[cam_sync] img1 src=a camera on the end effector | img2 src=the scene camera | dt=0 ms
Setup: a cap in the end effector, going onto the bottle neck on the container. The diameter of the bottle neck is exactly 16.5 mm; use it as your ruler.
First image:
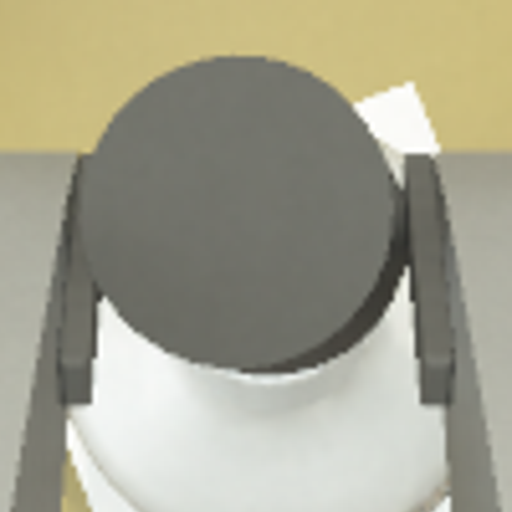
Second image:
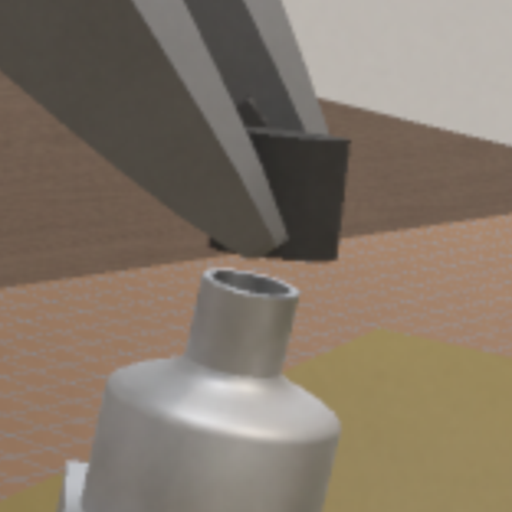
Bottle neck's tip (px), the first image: (267, 284)
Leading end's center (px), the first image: (269, 236)
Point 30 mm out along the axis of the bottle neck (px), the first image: (247, 195)
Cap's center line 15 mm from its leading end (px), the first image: (245, 218)
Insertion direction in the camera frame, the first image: [0.05, 0.23, 0.97]
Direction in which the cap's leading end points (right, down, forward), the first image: [0.12, 0.10, 0.99]
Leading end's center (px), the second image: (272, 253)
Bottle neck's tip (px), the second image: (251, 282)
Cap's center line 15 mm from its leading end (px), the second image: (282, 163)
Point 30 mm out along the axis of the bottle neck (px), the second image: (289, 109)
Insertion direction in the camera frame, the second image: [-0.23, 0.96, 0.14]
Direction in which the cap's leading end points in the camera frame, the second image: [-0.11, 0.99, 0.05]
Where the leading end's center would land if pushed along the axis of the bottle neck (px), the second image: (264, 287)
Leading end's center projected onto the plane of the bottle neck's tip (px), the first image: (272, 252)

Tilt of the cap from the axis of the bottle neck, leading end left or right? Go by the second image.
Right

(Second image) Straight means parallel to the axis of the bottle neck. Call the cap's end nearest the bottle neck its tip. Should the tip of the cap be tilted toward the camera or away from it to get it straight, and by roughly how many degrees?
Away from the camera, 6°

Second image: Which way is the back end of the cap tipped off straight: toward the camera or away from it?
The back end is tipped away from the camera.

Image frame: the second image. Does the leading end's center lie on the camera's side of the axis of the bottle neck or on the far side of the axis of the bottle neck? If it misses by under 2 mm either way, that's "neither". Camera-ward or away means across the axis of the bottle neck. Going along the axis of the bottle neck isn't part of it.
neither

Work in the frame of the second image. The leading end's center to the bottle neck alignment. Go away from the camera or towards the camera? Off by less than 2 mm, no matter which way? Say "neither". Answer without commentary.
neither

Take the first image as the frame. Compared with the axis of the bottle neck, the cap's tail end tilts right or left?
Left
